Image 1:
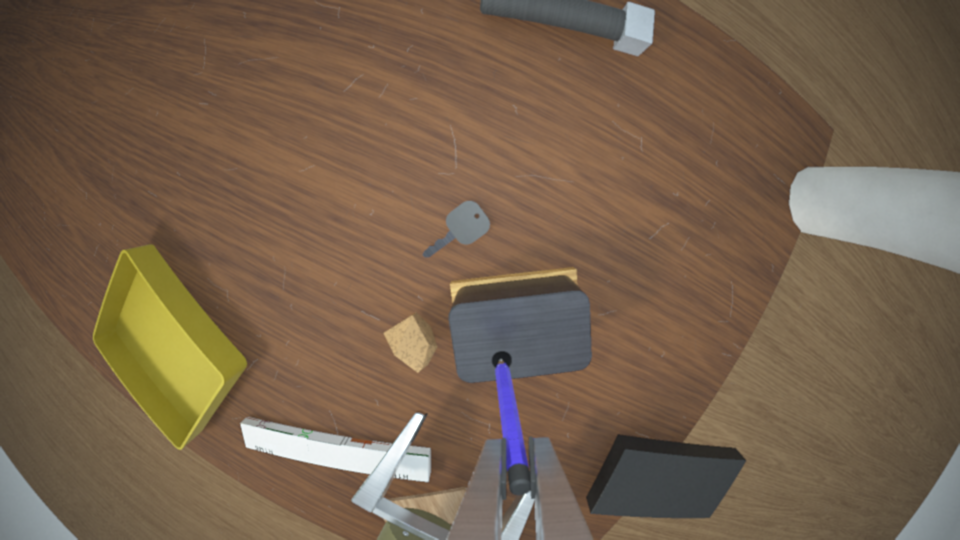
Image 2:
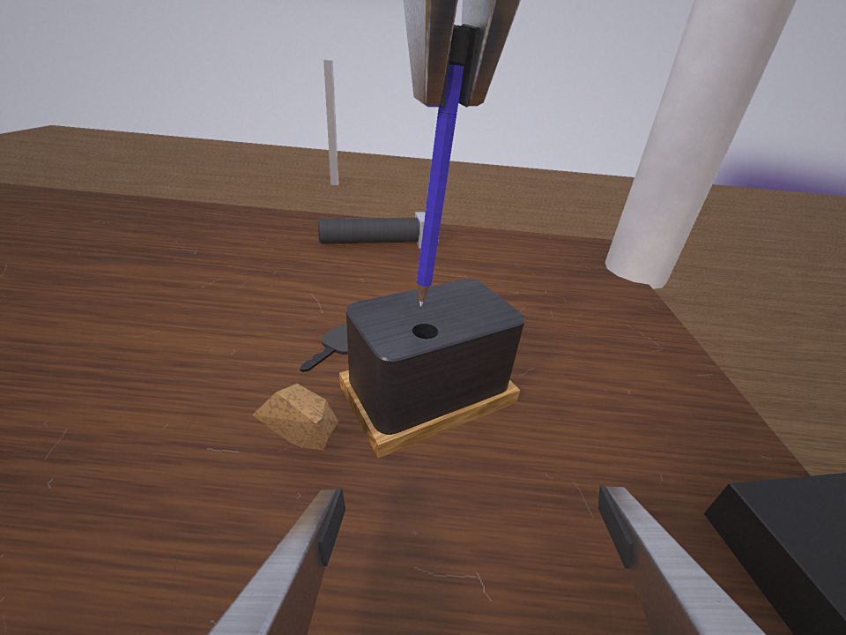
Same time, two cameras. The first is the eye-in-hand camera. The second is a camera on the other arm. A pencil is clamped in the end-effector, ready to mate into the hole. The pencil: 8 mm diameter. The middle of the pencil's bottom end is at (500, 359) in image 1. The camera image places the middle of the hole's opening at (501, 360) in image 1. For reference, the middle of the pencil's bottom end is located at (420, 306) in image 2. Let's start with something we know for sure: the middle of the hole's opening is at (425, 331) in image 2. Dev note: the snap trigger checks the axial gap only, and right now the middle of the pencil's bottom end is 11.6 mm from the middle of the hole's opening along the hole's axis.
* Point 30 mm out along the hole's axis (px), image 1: (502, 381)
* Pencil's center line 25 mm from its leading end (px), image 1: (503, 378)
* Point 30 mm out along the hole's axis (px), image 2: (430, 277)
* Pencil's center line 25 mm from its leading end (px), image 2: (427, 259)
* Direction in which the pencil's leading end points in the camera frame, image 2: [-0.12, 0.83, 0.55]
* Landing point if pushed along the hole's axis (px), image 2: (419, 325)
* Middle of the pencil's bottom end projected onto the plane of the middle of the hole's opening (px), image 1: (500, 352)
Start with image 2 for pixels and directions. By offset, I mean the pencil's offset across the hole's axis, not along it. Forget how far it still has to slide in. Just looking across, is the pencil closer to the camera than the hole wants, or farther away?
farther away
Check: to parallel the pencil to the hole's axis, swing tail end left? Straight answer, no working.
Yes
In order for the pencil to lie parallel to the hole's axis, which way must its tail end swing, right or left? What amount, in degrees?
3 degrees left
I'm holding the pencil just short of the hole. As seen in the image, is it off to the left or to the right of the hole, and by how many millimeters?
To the left, 3.2 mm
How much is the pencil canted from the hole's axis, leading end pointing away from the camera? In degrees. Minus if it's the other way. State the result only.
0
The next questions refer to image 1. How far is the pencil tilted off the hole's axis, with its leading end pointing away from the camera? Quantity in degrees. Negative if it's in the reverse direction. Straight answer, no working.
-1
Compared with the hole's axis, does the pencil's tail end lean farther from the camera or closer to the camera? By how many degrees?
1 degree farther
